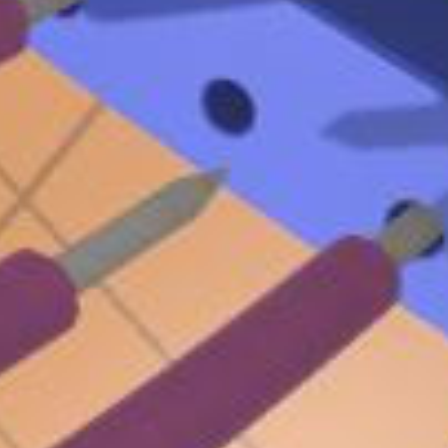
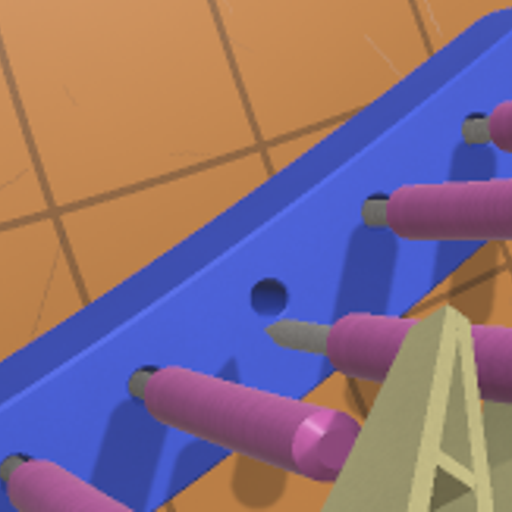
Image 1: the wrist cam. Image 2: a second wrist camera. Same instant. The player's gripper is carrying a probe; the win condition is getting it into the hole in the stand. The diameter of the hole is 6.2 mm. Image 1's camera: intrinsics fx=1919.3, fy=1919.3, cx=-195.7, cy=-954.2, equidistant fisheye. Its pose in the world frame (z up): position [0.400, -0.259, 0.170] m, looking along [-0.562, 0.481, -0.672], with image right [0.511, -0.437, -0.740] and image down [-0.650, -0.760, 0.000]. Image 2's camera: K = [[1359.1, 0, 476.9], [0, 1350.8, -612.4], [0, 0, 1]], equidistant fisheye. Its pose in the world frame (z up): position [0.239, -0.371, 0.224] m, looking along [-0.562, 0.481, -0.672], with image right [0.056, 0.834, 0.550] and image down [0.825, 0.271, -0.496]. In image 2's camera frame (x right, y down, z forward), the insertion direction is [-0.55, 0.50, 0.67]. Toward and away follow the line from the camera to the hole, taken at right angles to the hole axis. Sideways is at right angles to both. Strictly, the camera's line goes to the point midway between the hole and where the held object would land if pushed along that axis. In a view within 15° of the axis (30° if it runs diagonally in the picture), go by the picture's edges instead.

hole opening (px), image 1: [228, 107]
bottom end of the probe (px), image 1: [226, 170]
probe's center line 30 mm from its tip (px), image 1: [20, 304]
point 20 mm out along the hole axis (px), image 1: [103, 187]
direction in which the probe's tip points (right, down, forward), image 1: [0.74, 0.00, 0.67]
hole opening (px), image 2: [270, 298]
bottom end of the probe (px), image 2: [266, 329]
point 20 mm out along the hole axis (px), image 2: [331, 307]
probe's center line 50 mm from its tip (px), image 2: [452, 358]
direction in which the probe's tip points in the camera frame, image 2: [-0.55, 0.50, 0.67]
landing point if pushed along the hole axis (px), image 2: [241, 325]
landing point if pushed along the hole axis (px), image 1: [277, 134]
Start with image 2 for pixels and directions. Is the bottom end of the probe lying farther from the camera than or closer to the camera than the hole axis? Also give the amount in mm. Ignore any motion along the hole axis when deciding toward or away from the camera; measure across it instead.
closer, 4.0 mm
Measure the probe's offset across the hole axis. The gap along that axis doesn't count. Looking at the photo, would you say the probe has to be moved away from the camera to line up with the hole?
Yes
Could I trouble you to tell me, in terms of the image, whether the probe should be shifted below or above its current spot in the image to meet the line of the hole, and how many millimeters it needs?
Above, 5.0 mm
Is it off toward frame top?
No
